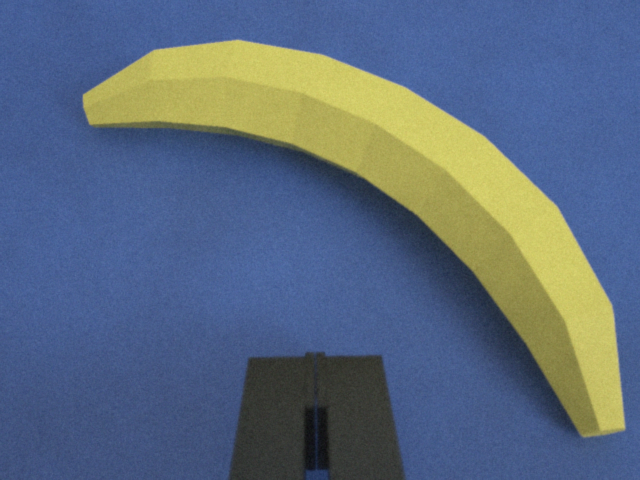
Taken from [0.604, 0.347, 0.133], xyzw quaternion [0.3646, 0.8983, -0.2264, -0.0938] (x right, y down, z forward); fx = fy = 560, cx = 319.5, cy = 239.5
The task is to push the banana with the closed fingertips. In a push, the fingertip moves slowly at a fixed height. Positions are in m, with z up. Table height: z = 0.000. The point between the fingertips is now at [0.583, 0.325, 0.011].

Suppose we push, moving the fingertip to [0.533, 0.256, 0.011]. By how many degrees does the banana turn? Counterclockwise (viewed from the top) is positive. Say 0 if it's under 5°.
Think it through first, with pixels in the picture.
The push goes from [315, 382] to [277, 89].
In the picture, it goes mostly up.
The center of mass is at [367, 160].
The push's line passes left of the center of mass.
Pushing up, left of the center of mass, turns it clockwise.
Answer: -15
